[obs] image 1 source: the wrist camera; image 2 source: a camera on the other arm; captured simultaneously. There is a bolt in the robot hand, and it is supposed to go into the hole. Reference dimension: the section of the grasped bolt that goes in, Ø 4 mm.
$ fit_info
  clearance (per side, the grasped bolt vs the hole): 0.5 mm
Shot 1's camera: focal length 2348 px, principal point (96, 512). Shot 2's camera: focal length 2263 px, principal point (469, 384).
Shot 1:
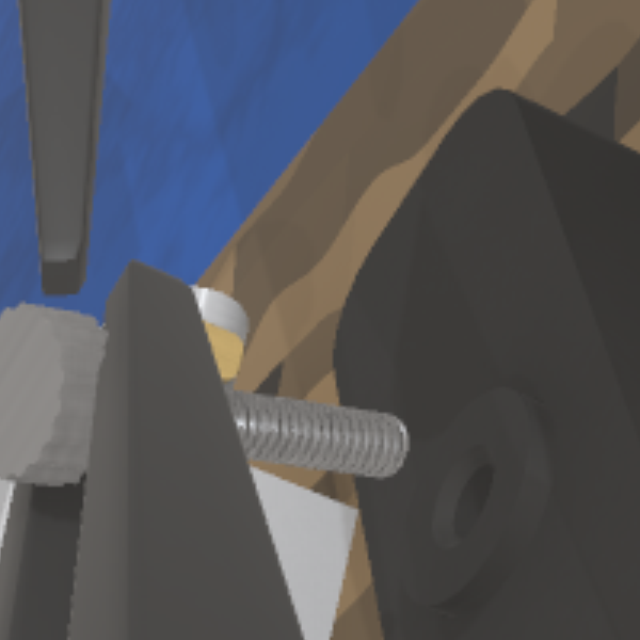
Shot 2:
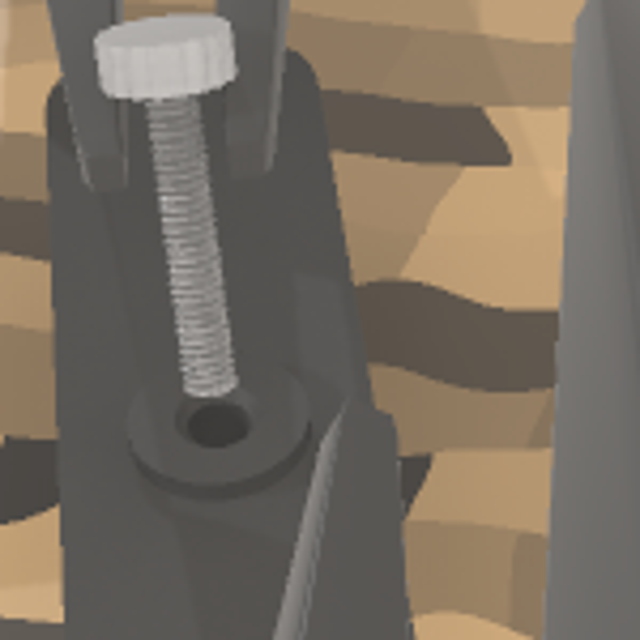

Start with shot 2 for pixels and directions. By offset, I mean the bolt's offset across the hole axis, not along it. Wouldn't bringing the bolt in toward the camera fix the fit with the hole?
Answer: No
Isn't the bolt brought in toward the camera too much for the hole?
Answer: Yes
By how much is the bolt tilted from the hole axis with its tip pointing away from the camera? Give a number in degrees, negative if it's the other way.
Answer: -23
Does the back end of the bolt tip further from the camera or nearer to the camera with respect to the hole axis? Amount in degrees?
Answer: further, 23°
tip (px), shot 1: (387, 446)
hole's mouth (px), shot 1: (462, 496)
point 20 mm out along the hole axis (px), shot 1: (171, 374)
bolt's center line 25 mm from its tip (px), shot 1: (47, 396)
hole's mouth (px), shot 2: (218, 416)
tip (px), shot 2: (211, 387)
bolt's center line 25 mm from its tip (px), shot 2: (166, 62)
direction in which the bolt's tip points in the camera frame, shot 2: [0.08, 0.92, 0.38]
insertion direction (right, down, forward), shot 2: [0.02, 0.70, 0.71]
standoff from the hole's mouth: 5 mm
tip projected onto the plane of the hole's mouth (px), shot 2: (218, 434)
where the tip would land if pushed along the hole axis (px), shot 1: (459, 476)
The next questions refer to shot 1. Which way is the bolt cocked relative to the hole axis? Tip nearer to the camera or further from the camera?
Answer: further
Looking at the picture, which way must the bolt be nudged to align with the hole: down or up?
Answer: Down
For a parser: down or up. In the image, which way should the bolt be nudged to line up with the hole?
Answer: down
